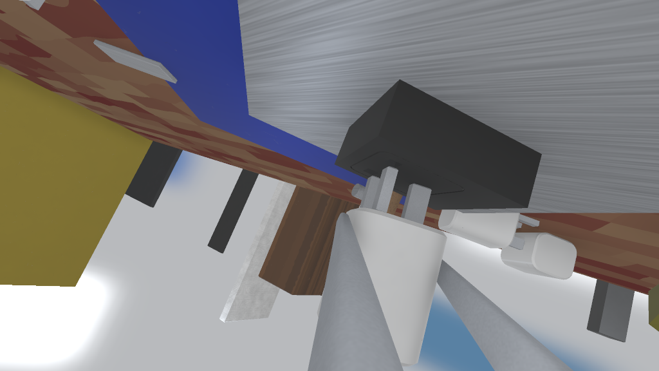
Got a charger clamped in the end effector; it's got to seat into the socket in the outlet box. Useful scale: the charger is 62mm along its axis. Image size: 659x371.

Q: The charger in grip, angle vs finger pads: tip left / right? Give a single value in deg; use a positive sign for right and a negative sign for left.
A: -6.3
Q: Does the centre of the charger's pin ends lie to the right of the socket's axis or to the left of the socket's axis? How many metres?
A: Right, 0.0015 m
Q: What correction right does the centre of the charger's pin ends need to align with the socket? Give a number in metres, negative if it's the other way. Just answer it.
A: -0.0015
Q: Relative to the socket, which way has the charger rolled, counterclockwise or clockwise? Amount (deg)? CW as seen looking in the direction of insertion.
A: Counterclockwise, 6.4°
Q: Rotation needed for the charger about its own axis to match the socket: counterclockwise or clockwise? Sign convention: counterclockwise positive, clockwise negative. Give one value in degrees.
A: -6.4
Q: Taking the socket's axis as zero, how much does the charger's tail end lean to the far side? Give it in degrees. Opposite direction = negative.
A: 2.1
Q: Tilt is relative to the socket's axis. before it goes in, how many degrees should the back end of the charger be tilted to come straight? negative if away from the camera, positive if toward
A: +2.1°
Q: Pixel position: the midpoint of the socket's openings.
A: (400, 177)
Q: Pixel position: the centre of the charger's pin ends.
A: (403, 180)
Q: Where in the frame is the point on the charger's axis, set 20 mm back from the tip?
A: (390, 228)
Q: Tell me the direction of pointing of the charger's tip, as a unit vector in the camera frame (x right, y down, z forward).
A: [0.29, -0.94, 0.16]
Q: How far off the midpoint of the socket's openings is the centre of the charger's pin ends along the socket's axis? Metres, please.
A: 0.0010 m
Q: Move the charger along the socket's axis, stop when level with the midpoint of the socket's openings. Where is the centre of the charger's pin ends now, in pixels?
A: (404, 178)
